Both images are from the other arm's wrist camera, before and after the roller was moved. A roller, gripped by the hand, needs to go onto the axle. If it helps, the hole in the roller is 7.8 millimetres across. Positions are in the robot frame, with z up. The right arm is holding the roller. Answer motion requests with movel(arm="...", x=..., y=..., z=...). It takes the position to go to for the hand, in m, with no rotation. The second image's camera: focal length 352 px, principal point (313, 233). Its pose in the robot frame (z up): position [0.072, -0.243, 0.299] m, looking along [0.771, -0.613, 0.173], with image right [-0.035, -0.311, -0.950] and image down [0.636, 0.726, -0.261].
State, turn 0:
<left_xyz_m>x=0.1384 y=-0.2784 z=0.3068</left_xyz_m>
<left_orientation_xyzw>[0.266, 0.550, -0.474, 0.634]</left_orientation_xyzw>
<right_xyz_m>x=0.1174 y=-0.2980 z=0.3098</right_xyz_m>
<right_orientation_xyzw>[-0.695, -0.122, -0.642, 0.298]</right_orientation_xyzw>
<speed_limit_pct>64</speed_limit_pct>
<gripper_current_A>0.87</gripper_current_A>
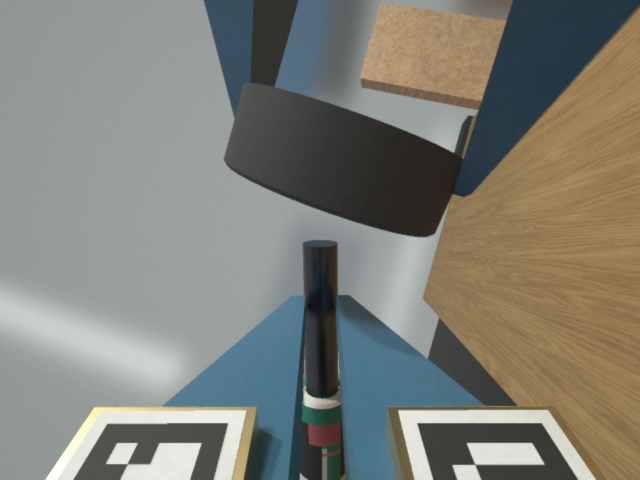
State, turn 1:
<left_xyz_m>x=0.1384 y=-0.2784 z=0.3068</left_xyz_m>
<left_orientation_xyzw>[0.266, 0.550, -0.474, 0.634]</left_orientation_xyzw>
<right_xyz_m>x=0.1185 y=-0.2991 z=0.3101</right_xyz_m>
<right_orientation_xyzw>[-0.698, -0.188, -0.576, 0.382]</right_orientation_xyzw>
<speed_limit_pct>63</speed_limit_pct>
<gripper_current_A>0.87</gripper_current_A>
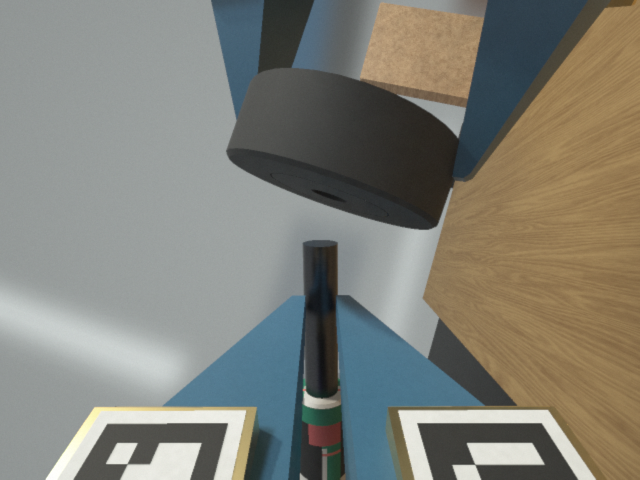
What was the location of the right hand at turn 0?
x=0.1174 y=-0.2980 z=0.3098

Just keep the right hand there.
movel(arm="right", x=0.1185, y=-0.2991, z=0.3101)
